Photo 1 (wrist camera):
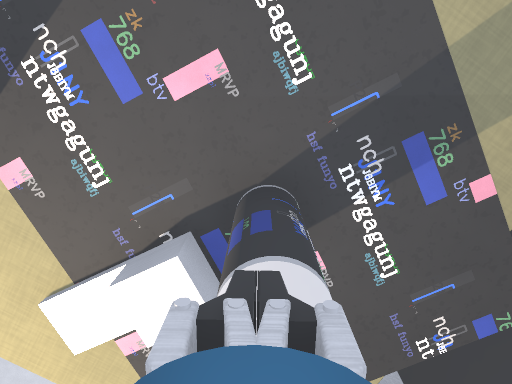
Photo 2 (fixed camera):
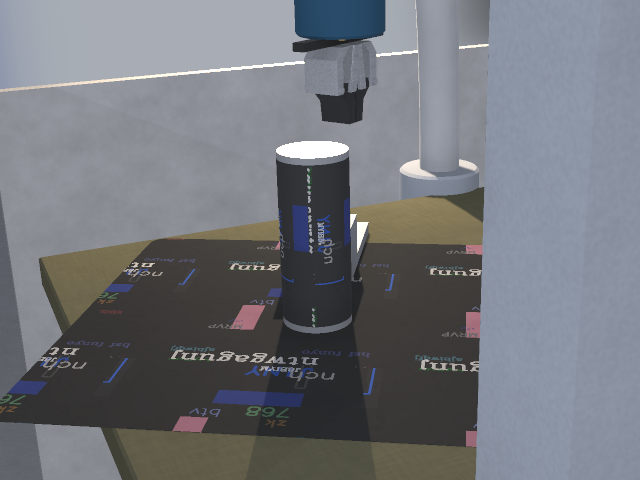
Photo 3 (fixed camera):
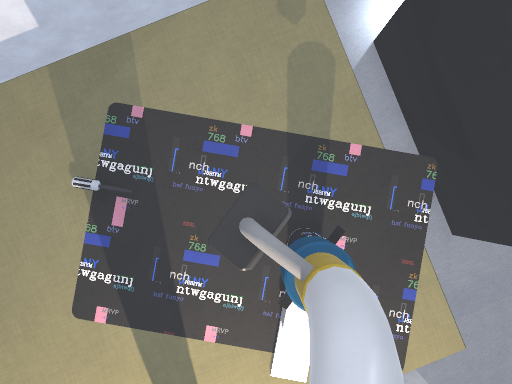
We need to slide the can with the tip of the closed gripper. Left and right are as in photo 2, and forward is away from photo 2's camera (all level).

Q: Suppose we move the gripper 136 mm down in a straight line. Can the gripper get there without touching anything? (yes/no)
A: no
